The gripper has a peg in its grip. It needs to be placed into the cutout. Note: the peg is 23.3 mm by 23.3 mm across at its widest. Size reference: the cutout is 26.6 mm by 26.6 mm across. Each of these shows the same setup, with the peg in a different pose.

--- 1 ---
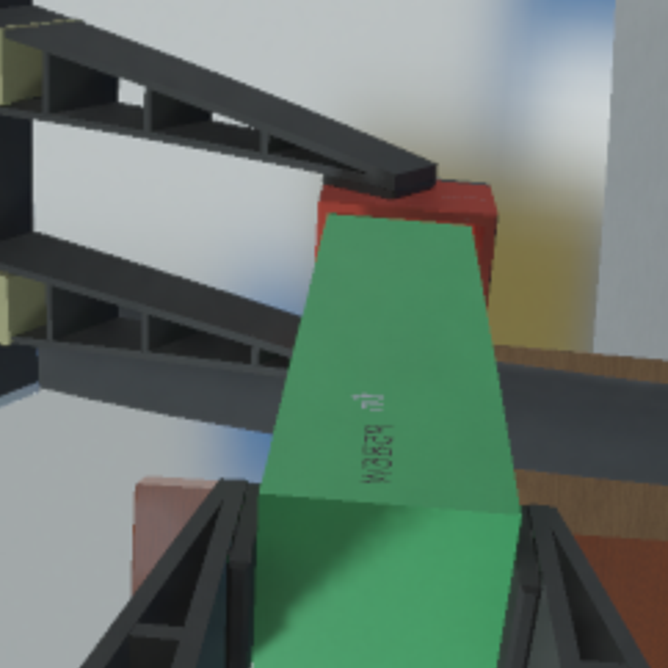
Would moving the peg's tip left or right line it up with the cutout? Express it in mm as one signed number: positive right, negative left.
1

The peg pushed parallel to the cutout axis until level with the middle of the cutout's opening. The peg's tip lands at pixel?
[394, 268]

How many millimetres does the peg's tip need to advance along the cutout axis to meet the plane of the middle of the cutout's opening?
11 mm

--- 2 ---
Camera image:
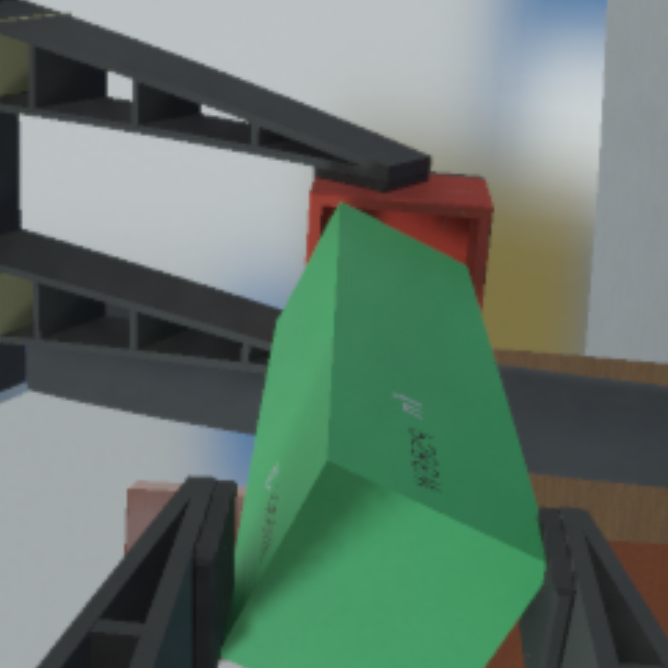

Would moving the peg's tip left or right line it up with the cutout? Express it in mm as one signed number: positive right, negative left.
4

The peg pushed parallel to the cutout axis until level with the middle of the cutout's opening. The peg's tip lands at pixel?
[371, 281]

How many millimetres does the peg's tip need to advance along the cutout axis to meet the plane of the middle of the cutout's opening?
7 mm

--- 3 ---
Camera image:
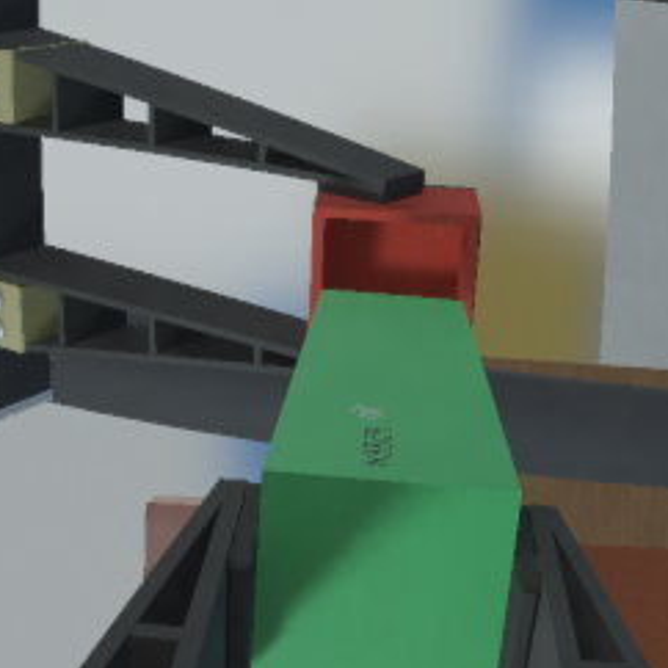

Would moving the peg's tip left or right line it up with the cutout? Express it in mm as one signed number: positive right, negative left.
1

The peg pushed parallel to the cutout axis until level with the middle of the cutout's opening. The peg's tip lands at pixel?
[388, 315]

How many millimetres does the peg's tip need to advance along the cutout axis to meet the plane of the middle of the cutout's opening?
25 mm

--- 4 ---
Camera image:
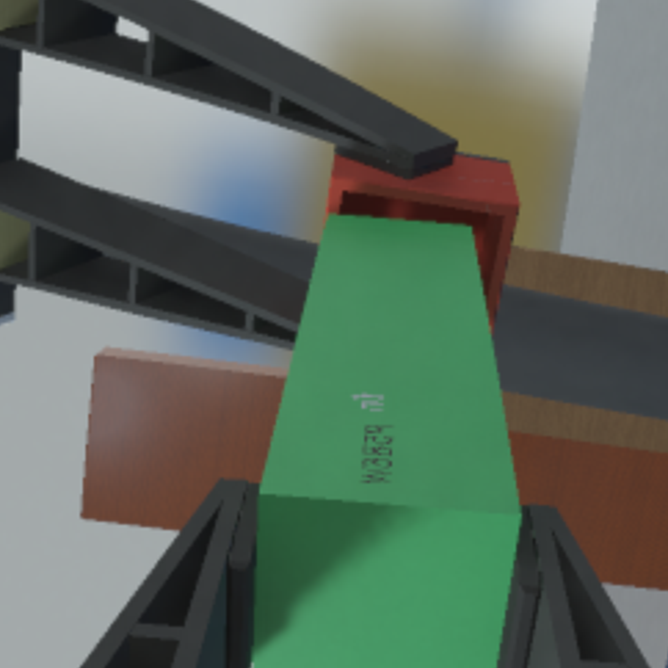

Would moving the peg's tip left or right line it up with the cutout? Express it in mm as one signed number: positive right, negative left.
3

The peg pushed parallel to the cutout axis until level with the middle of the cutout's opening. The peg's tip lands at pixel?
[393, 283]

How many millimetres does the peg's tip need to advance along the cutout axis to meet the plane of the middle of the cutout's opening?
1 mm

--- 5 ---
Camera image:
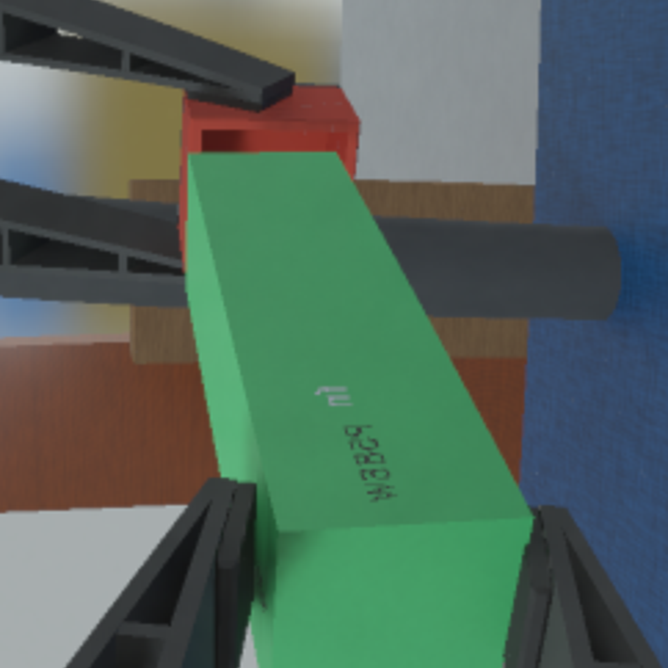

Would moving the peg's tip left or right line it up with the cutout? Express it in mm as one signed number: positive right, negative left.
3

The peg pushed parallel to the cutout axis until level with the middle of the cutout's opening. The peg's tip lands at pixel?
[242, 160]

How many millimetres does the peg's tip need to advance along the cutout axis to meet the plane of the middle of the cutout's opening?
28 mm

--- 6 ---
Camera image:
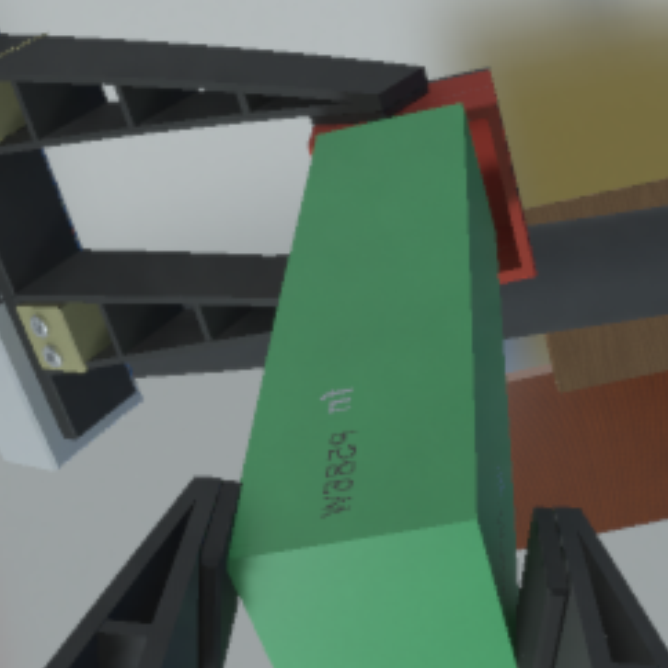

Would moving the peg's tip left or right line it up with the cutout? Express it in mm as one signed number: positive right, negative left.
3

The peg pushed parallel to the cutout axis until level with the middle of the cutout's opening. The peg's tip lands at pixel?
[408, 180]

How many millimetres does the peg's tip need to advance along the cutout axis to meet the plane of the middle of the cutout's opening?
2 mm
